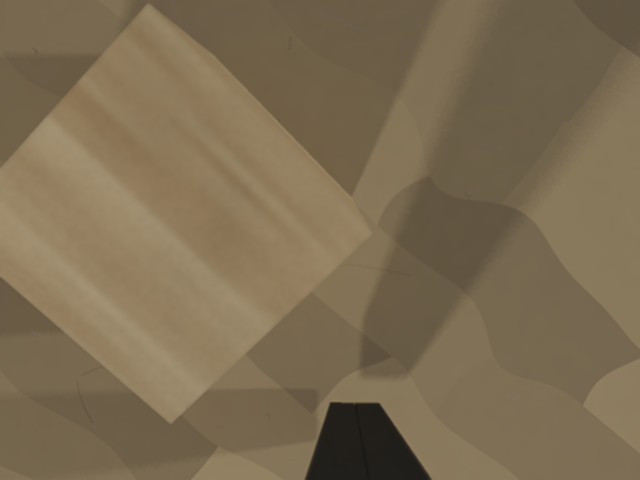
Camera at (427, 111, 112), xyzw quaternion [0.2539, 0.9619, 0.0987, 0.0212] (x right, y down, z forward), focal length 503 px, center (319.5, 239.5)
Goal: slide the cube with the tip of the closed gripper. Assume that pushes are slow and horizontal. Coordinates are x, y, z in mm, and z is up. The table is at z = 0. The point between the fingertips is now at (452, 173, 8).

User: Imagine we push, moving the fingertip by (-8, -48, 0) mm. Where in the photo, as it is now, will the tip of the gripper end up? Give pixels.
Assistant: (278, 234)

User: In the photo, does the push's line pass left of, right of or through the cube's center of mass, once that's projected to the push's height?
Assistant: Right of it

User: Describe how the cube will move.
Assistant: It slides, and turns counterclockwise by about 10° (seen from above).
